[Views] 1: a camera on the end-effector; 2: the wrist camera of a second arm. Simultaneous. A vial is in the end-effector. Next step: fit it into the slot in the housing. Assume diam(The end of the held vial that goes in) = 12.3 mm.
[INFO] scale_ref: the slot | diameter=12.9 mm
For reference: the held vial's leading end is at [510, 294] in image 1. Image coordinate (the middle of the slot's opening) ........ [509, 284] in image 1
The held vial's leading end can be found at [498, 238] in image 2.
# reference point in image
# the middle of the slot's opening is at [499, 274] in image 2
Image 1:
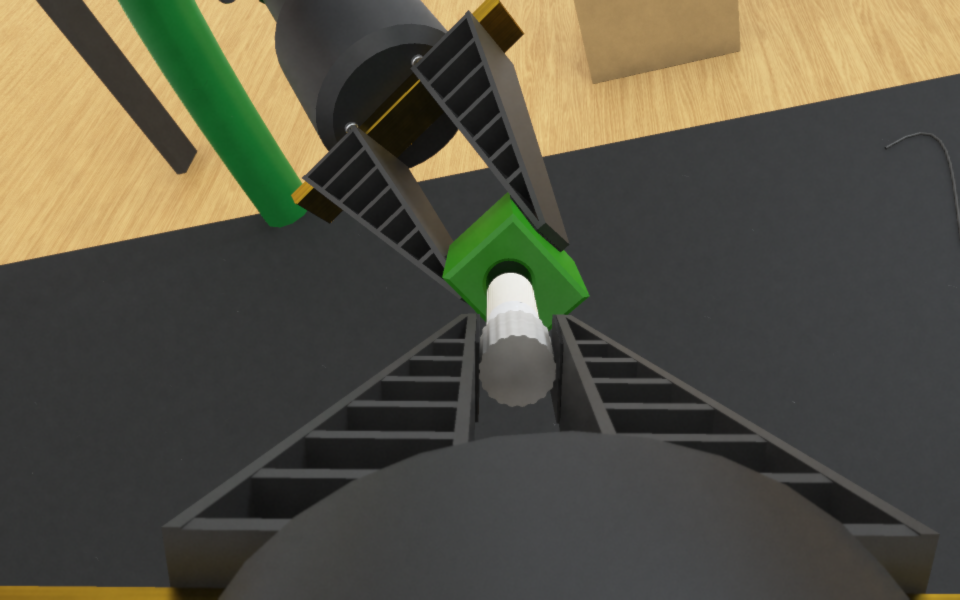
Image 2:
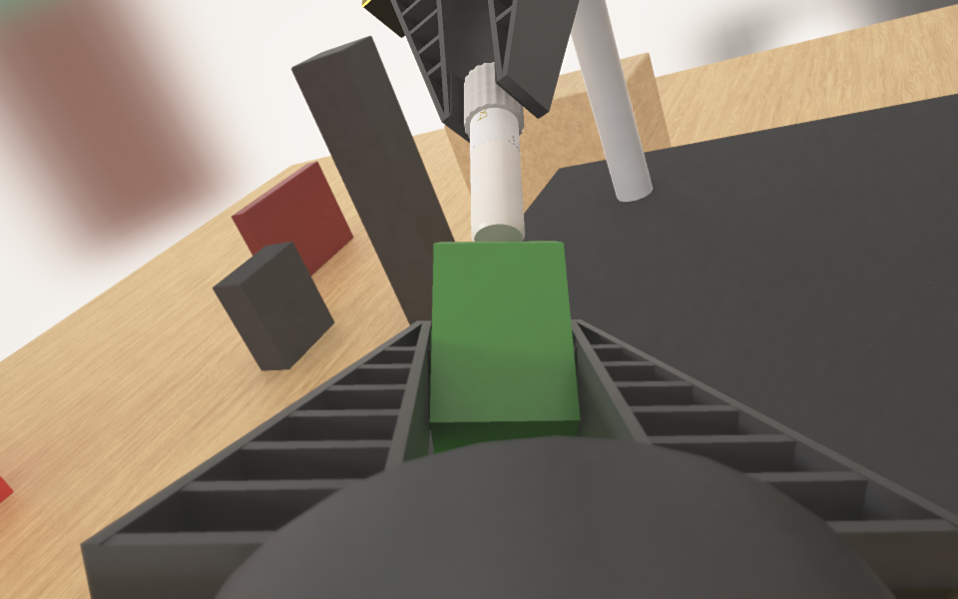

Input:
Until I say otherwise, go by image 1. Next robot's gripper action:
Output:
It's lined up and straight, so slide it straight in.
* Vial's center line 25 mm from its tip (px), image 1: [513, 326]
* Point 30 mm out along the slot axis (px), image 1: [512, 320]
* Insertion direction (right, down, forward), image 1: [0.00, -0.31, 0.95]
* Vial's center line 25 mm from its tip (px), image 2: [495, 157]
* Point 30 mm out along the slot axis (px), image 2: [495, 171]
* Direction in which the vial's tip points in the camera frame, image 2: [0.02, 0.85, -0.52]
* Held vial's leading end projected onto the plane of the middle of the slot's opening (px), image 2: [499, 274]
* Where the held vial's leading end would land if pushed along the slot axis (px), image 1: [509, 284]
